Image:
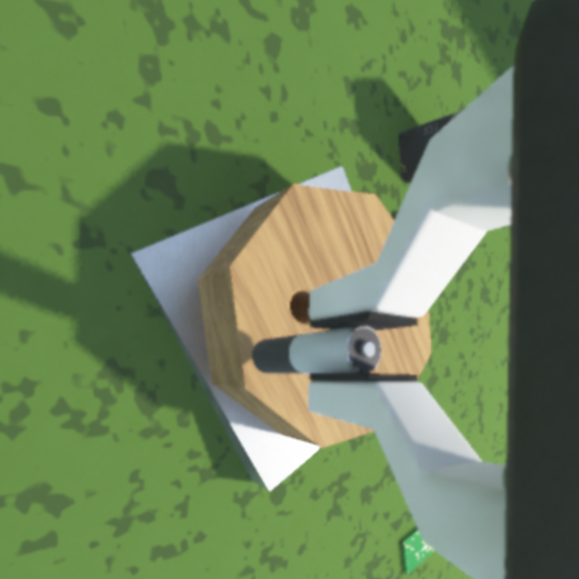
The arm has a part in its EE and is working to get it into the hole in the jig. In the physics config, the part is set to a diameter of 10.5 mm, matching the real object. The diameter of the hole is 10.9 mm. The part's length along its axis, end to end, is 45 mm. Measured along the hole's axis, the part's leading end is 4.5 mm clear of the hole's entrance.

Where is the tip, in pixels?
(266, 356)

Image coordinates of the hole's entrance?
(304, 306)

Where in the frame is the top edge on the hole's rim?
(302, 290)

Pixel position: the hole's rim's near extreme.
(290, 307)

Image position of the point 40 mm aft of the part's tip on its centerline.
(353, 350)

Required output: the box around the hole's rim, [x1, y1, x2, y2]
[290, 290, 317, 323]

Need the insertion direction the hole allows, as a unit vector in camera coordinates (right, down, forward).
[-0.59, -0.05, 0.80]

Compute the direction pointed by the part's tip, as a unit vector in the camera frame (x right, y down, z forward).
[-0.59, -0.01, 0.80]

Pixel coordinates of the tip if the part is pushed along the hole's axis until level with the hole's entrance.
(259, 356)

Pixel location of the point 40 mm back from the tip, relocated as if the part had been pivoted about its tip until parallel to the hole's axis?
(353, 356)

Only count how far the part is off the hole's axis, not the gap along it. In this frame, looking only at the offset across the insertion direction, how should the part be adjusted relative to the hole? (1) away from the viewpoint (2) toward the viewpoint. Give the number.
1

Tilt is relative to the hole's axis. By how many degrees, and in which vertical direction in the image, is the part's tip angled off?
2° down

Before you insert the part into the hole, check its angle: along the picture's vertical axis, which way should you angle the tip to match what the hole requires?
Up

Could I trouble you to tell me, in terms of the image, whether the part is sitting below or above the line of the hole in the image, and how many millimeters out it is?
Below, 14 mm
